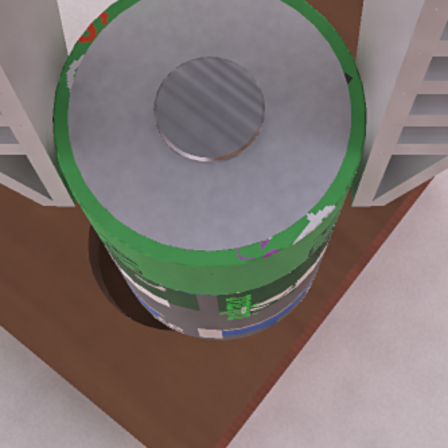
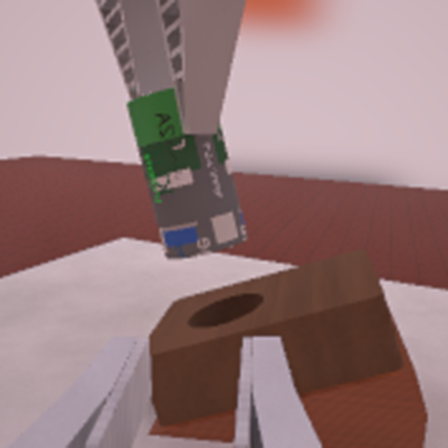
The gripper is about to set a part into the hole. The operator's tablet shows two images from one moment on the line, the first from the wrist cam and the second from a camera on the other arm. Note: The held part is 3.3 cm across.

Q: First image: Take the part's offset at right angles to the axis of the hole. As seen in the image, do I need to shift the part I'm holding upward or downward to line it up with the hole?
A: upward

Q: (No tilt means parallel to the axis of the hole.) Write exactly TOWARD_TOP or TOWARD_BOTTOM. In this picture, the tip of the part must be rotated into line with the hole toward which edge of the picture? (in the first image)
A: TOWARD_TOP

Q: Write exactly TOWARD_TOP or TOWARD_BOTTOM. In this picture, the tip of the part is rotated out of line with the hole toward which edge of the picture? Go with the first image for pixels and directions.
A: TOWARD_BOTTOM

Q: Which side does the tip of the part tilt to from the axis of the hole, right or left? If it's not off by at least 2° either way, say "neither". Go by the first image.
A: neither
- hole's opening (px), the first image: (175, 242)
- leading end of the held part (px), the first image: (220, 238)
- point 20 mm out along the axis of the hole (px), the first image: (169, 227)
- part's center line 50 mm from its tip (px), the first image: (212, 143)
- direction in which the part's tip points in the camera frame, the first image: [0.00, 0.29, 0.96]
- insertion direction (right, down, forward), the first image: [-0.01, 0.20, 0.98]
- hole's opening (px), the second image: (225, 309)
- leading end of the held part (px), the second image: (207, 248)
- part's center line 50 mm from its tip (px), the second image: (176, 123)
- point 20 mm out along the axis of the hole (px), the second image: (211, 265)
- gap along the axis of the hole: 29.3 mm
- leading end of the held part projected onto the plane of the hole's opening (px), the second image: (229, 315)
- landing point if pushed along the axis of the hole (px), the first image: (222, 258)
